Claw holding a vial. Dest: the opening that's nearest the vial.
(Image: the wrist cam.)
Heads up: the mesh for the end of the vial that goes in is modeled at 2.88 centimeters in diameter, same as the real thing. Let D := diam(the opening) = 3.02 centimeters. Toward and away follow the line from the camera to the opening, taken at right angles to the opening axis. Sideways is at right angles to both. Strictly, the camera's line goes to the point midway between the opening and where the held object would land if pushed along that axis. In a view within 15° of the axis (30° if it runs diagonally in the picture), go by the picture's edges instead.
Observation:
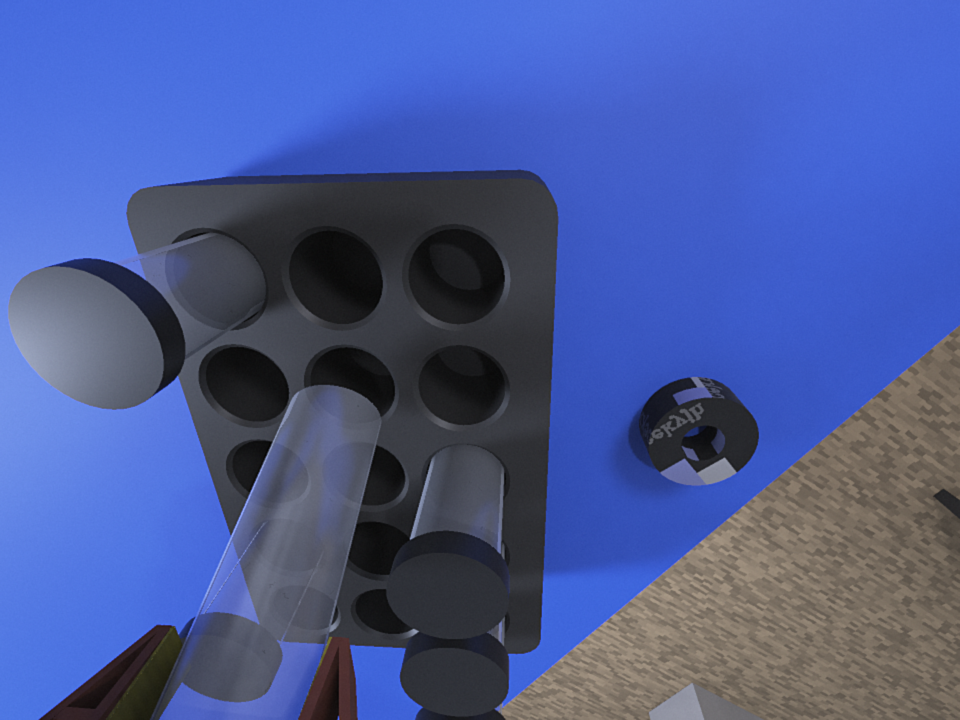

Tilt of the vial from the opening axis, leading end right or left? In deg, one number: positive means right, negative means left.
-12
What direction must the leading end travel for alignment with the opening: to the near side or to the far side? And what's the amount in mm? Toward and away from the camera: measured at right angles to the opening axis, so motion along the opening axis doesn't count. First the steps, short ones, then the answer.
Leading end at (337, 413), opening at (351, 389)
Gap along the axis ≈ 14.8 mm
Pushed straight in, it lands at (351, 391)
Its miss has a component of 1.9 px to the far side
Scale that way ≈ 2.42 px/mm
Offset = 1.9 / 2.42 = 0.8 mm
So: Near side, 0.8 mm
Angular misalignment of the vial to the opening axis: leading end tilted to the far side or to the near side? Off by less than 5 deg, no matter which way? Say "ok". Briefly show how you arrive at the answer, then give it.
If it were straight, the vial would be seen about 37° from end-on
It's seen about 53° from end-on
Its back end leans 53 - 37 = 16° to the far side, so its leading end points to the near side
So: Near side
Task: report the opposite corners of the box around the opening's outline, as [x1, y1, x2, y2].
[308, 349, 394, 425]
